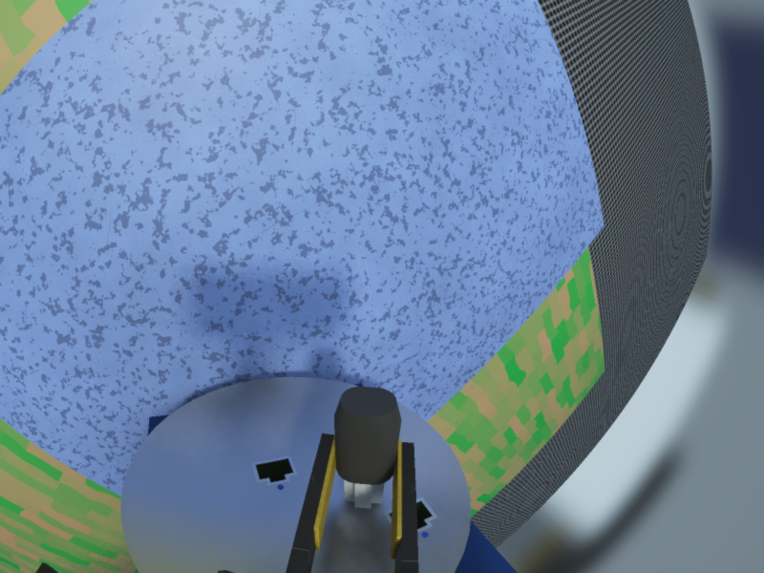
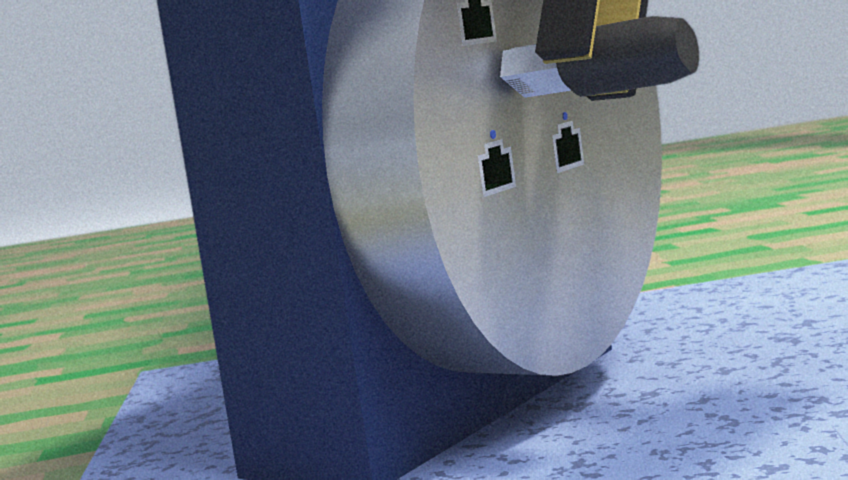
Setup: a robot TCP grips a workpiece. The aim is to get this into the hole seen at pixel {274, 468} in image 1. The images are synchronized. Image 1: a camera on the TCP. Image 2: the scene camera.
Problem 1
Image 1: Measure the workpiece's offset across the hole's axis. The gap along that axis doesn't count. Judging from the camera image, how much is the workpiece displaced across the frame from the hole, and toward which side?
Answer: 29 mm toward the right
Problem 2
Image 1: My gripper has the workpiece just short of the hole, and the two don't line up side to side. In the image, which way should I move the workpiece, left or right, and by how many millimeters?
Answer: Left, 29 mm
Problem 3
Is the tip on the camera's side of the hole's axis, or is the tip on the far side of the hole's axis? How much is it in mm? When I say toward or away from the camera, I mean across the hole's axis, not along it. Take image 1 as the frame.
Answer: Camera's side, 13 mm
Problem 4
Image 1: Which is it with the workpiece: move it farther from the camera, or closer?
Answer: Move it farther from the camera, 13 mm.
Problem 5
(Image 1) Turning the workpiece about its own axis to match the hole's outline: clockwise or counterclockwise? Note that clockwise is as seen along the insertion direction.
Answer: Counterclockwise
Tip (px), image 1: [364, 494]
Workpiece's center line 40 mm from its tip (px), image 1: [368, 407]
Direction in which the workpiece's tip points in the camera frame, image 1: [-0.05, 0.92, 0.40]
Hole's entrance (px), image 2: [568, 150]
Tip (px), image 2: [513, 74]
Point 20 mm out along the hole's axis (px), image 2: [641, 144]
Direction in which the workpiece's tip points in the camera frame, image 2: [-0.84, 0.07, 0.54]
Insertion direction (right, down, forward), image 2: [-0.81, 0.03, 0.58]
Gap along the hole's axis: 1 mm
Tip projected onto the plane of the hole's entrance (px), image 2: [507, 75]
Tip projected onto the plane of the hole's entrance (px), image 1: [363, 496]
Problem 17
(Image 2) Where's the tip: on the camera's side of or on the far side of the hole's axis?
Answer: Camera's side
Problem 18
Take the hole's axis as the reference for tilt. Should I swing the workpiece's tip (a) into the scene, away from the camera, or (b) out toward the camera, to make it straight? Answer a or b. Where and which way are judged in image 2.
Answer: a
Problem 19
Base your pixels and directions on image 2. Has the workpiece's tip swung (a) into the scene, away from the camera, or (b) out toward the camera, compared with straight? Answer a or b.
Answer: b
